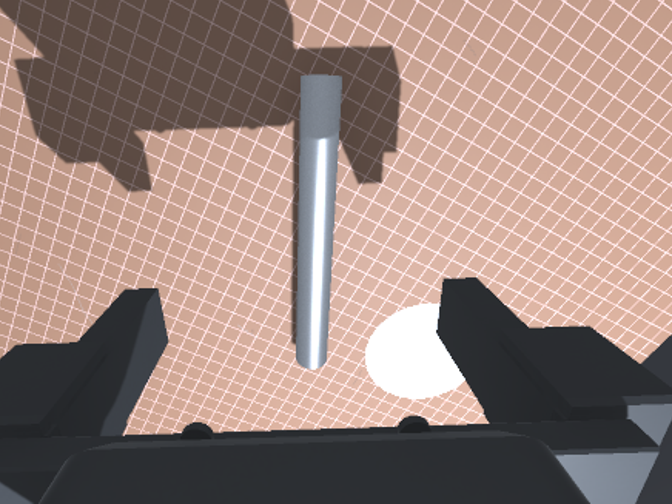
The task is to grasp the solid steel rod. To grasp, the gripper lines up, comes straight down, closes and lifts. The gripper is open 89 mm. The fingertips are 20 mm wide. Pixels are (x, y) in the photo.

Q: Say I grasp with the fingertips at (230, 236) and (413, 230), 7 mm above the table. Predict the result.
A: It's held firmly, and lifts cleanly.
